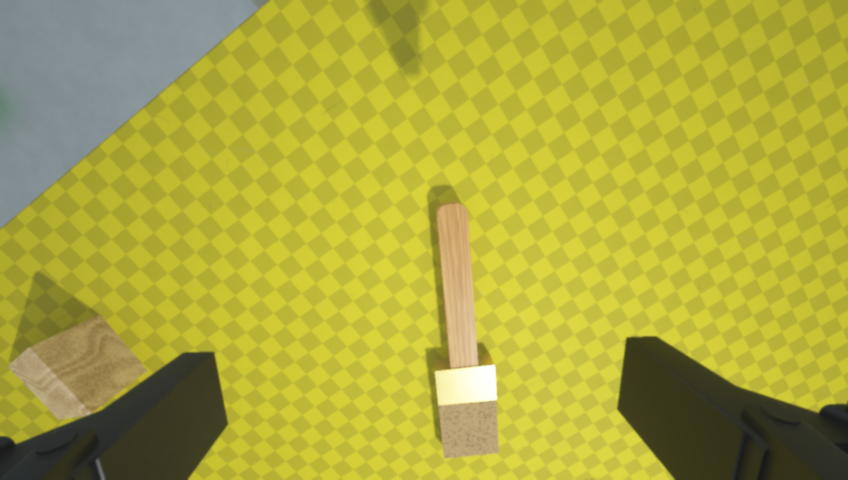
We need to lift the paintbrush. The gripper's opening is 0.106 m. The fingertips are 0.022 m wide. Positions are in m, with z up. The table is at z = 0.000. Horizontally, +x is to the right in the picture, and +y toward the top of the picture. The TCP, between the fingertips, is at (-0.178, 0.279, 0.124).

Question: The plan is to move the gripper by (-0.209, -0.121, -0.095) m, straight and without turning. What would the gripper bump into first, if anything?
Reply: Nothing
